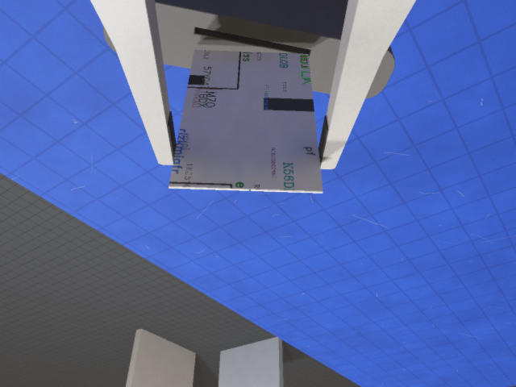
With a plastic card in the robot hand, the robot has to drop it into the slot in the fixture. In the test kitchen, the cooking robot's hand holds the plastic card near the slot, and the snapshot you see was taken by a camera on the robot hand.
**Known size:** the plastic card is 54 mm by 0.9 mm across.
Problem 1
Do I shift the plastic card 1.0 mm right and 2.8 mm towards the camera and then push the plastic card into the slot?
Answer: No. Twist the plastic card 10° clockwise, as seen from its rear end. Then make that move, and guide it straight in.
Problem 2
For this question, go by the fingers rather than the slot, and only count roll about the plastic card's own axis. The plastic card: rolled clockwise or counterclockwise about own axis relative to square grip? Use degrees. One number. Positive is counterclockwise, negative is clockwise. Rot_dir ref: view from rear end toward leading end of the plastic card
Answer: 0
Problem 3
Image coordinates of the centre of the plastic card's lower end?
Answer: x=251, y=52
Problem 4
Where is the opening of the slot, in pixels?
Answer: x=253, y=42
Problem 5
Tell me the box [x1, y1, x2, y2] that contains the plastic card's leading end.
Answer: [197, 49, 305, 55]
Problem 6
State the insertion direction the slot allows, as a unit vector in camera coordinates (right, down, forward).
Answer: [0.01, -0.77, 0.64]
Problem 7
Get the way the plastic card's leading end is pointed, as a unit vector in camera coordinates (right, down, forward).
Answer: [0.02, -0.77, 0.64]
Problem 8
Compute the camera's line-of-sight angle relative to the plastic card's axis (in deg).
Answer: 32°
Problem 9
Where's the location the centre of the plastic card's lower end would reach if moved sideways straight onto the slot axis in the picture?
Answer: x=253, y=47
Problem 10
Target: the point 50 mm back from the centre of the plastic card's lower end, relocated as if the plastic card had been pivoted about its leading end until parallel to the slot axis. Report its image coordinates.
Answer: x=249, y=122
